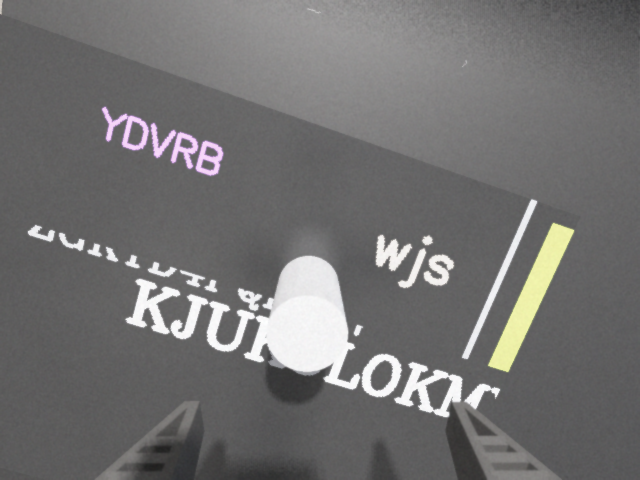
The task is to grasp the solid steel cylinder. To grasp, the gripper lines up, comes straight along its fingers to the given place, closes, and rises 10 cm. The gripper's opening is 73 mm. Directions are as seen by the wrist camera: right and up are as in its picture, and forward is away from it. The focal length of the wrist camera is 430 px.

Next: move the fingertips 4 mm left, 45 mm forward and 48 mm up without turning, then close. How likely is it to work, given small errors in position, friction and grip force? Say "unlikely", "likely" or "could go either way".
could go either way
